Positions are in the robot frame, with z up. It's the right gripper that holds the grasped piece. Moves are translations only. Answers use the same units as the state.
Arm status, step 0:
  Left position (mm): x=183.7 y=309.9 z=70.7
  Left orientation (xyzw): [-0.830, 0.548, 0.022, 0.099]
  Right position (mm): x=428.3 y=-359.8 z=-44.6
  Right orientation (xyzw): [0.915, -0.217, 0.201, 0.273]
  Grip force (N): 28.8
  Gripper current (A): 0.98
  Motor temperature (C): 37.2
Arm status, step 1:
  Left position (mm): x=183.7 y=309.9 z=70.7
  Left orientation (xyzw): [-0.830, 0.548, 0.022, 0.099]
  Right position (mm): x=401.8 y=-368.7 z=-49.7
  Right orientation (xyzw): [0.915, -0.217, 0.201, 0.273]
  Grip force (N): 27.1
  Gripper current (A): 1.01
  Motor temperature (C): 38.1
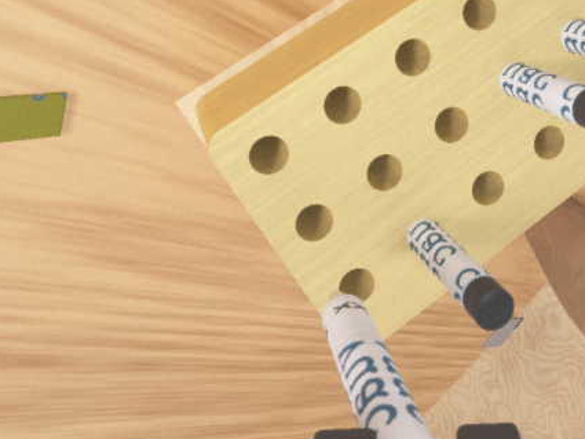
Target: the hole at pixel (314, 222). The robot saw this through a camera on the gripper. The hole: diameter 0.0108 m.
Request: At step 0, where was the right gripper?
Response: x=428.3 y=-359.8 z=-44.6

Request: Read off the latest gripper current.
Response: 1.01 A

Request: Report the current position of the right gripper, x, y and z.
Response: x=401.8 y=-368.7 z=-49.7
